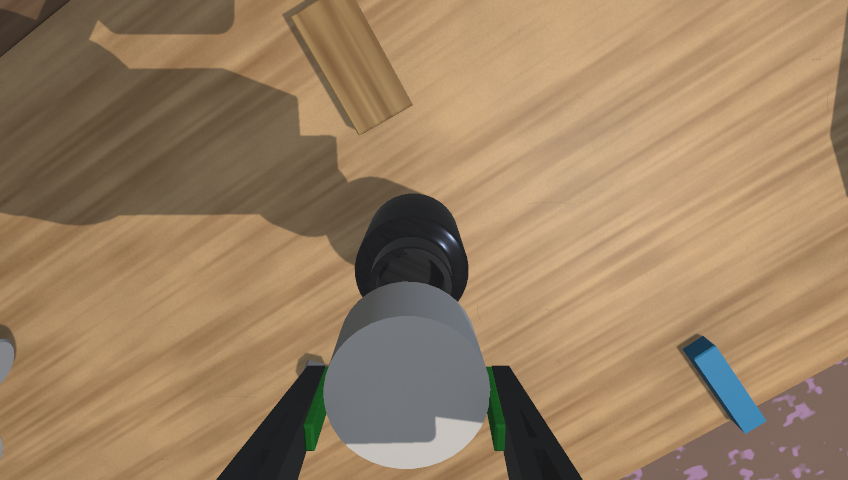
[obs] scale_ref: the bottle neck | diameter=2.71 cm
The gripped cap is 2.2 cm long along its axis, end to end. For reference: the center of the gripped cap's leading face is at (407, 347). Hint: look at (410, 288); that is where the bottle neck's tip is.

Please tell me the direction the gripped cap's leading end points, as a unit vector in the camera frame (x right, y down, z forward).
[-0.03, -0.21, 0.98]
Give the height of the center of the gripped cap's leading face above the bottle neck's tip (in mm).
47.0
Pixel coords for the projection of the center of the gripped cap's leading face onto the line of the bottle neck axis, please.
(407, 354)
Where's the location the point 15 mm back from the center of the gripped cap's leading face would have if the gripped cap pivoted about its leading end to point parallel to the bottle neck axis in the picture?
(406, 379)
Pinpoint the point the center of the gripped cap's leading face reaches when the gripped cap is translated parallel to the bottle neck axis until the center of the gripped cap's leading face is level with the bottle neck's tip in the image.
(410, 282)
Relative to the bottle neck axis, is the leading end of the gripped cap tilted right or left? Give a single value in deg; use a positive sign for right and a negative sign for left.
-1
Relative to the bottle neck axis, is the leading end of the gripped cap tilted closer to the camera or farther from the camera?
Farther
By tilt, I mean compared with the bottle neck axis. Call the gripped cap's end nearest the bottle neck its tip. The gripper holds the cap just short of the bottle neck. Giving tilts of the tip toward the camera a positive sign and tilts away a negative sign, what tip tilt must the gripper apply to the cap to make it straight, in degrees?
+2°
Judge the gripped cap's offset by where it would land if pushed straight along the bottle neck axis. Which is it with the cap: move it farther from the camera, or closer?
Move it farther from the camera, 1.8 mm.
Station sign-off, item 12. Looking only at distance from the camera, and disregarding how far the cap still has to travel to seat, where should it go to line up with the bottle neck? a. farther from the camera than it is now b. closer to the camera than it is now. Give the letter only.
a
